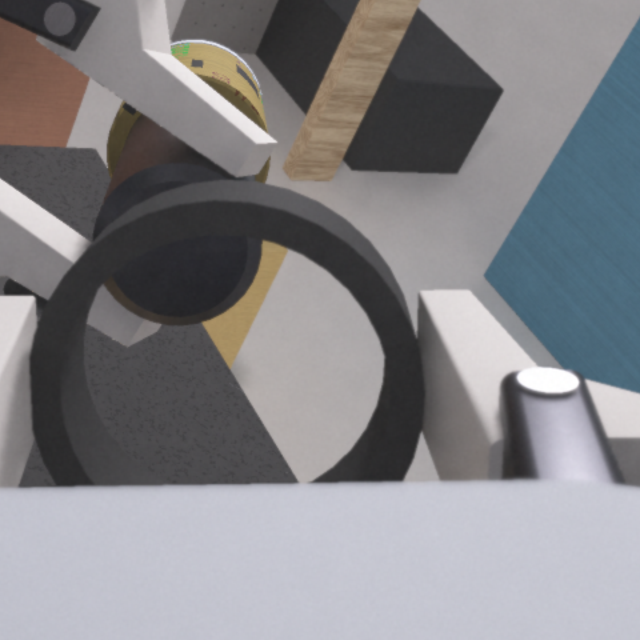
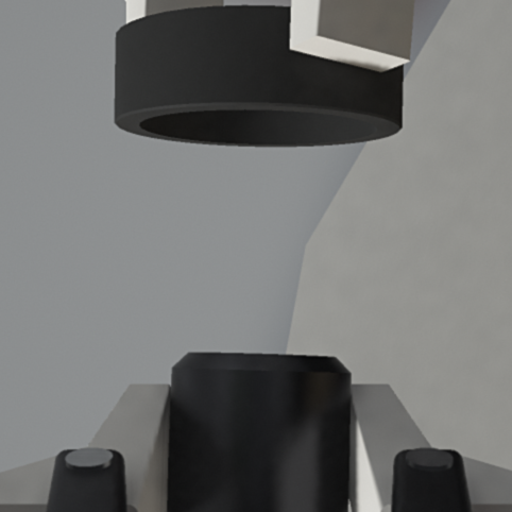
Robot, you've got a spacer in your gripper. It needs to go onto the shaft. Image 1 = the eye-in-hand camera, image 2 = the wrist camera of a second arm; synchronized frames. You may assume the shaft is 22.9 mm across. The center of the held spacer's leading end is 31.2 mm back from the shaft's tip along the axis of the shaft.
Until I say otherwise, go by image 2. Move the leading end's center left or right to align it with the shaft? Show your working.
Leading end at (258, 129), shaft at (261, 354)
Gap along the axis ≈ 31.2 mm
Pushed straight on, it lands at (251, 355)
Its miss has a component of 10.9 px left
Scale that way ≈ 7.6 px/mm
Offset = 10.9 / 7.6 = 1.4 mm
So: Right

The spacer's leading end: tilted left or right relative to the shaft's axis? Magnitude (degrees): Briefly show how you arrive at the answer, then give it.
Leading end at (258, 129)
10 mm back along its center line: (259, 56)
If it were straight, that would be at (260, 58)
The difference has a component of 0.9 px left
At about 7.21 px/mm, that's 0.9 / 7.21 = 0.1 mm
Its back end leans asin(0.1 / 10) = 1° that way, so its leading end points right
So: Right, 1 deg

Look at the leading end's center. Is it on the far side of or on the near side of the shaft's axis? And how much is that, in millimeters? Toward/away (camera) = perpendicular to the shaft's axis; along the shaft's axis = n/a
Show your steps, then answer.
Image 2: leading end at (258, 129), shaft at (261, 354)
Image 1: leading end at (232, 358), shaft at (176, 250)
Let g be the gap along the axis, d the offset away from image 2's camera, and s the offset to the right in image 2
s ≈ -1.4 mm
In image 2 it looks 31.1 mm out along the axis: 1.0 g - 0.02 d = 31.1
In image 1 it looks 7.4 mm across the axis (right is positive): 0.91 d - 0.41 s = 7.4
Solving: g = 31.3 mm, d = 7.5 mm
So: Far side, 7.5 mm

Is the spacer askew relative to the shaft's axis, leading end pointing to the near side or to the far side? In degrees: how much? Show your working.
Leading end at (258, 129)
10 mm back along its center line: (259, 56)
If it were straight, that would be at (260, 58)
The difference has a component of 2.5 px to the near side
At about 2.34 px/mm, that's 2.5 / 2.34 = 1.1 mm
Its back end leans asin(1.1 / 10) = 6° that way, so its leading end points to the far side
So: Far side, 6 deg
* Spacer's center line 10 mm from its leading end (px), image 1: (225, 390)
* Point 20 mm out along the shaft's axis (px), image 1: (170, 300)
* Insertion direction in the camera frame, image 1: [-0.01, -0.25, 0.97]
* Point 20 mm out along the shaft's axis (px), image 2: (266, 200)
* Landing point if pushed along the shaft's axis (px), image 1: (230, 269)

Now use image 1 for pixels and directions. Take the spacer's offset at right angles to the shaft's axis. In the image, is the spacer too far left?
No

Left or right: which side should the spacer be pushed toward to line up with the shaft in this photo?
left
